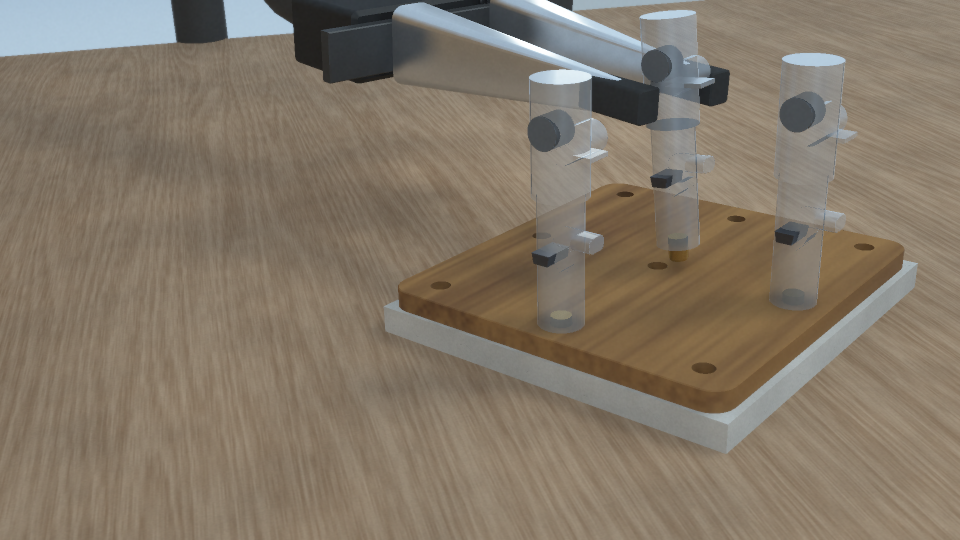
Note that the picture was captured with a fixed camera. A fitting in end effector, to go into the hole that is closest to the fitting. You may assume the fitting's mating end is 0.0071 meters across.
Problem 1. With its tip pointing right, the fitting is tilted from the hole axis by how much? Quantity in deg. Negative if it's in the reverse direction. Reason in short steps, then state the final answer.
Tip at (678, 259)
50 mm back along its center line: (672, 125)
If it were straight, that would be at (684, 126)
The difference has a component of 11.5 px left
At about 2.89 px/mm, that's 11.5 / 2.89 = 4.0 mm
Its top leans asin(4.0 / 50) = 5° that way, so its tip points right
=> 5
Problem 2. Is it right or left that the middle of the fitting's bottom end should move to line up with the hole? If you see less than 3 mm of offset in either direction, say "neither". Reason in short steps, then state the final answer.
Tip at (678, 259), hole at (657, 265)
Gap along the axis ≈ 2.8 mm
Pushed straight in, it lands at (678, 266)
Its miss has a component of 21.0 px right
Scale that way ≈ 2.75 px/mm
Offset = 21.0 / 2.75 = 7.6 mm
=> left
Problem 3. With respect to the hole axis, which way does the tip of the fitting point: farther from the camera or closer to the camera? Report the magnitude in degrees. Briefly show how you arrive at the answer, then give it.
Tip at (678, 259)
50 mm back along its center line: (672, 125)
If it were straight, that would be at (684, 126)
The difference has a component of 1.5 px farther from the camera
At about 0.78 px/mm, that's 1.5 / 0.78 = 1.9 mm
Its top leans asin(1.9 / 50) = 2° that way, so its tip points closer to the camera
=> 2° closer
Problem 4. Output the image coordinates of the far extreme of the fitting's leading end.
(678, 256)
